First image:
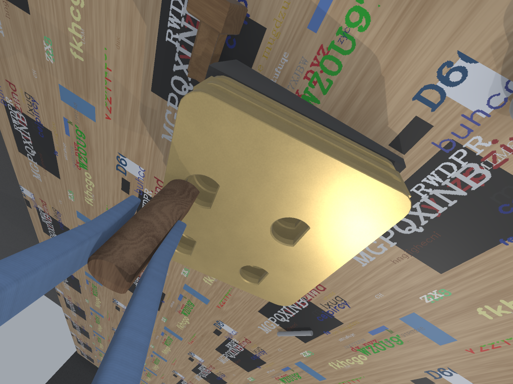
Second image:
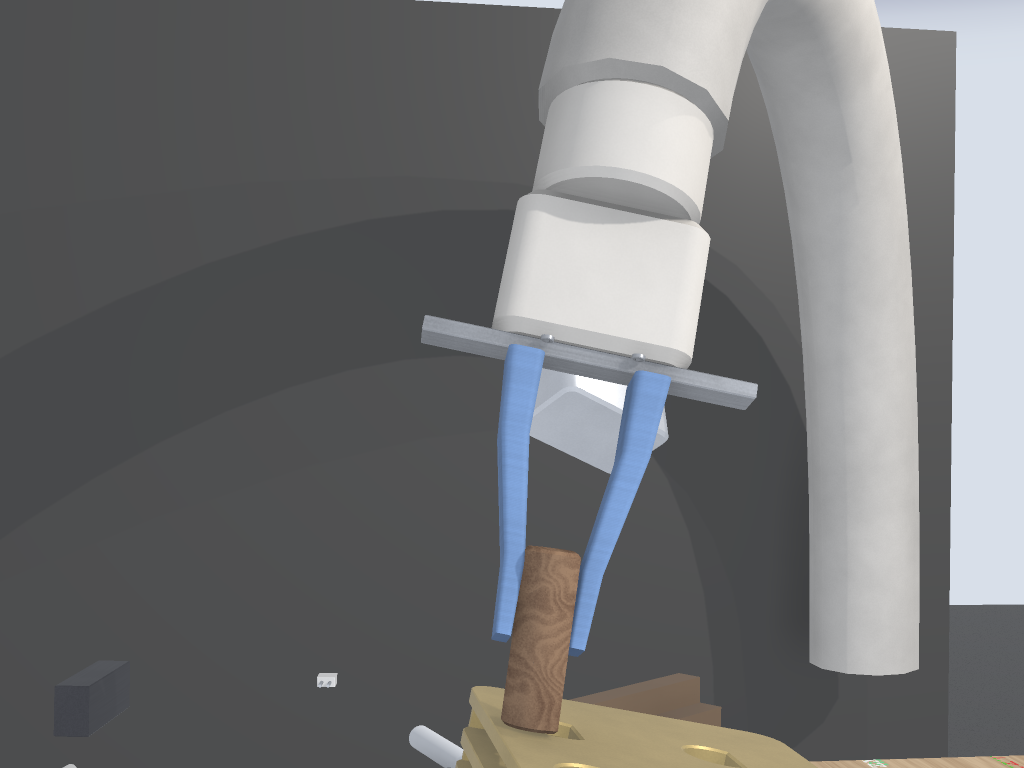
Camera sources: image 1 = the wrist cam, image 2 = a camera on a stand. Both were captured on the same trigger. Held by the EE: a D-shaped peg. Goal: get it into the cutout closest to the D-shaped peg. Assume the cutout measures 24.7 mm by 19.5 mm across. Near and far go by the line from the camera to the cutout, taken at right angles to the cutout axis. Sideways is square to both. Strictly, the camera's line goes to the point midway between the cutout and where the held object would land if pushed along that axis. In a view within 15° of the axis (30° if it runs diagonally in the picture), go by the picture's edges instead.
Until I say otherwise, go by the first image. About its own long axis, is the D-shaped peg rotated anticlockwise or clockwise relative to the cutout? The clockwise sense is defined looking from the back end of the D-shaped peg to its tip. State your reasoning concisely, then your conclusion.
Across its tip, its midline runs from (173, 187) to (196, 202)
Matched to the cutout, that would run from (172, 189) to (197, 201)
So it's rolled about 7° clockwise
Answer: clockwise

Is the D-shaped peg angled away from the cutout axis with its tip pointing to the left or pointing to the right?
right

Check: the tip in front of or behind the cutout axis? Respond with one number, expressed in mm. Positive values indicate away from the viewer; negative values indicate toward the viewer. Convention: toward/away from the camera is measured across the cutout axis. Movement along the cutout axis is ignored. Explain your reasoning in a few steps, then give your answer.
The first image: tip at (185, 195), cutout at (203, 192)
The second image: tip at (535, 726), cutout at (557, 728)
Let g be the gap along the axis, d the offset away from the first image's camera, and s the offset to the right in the first image
s ≈ -8.0 mm
In the first image it looks 7.2 mm out along the axis: 0.7 g + 0.71 d + 0.03 s = 7.2
In the second image it looks -1.0 mm out along the axis: 0.98 g - 0.2 d + 0.01 s = -1.0
Solving: g = 1.0 mm, d = 9.5 mm
Answer: 9.5

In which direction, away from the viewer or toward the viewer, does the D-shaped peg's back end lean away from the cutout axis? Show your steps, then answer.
Tip at (185, 195)
50 mm back along its center line: (131, 256)
If it were straight, that would be at (136, 262)
The difference has a component of 1.8 px toward the viewer
At about 1.06 px/mm, that's 1.8 / 1.06 = 1.7 mm
Its back end leans asin(1.7 / 50) = 2° that way, so its tip points away from the viewer
Answer: toward

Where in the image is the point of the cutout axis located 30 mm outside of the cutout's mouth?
(180, 227)

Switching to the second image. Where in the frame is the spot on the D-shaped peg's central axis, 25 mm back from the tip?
(545, 654)

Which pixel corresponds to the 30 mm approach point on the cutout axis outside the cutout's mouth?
(574, 644)

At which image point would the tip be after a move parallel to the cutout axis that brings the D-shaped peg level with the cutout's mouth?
(534, 729)

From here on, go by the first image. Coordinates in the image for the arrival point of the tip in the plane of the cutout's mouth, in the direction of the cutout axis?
(185, 194)

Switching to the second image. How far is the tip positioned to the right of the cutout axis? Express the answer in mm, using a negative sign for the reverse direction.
-7.6

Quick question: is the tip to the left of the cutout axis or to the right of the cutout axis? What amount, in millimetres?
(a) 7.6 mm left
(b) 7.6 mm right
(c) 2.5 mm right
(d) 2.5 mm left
a

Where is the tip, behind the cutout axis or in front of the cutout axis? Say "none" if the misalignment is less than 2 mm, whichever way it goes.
in front
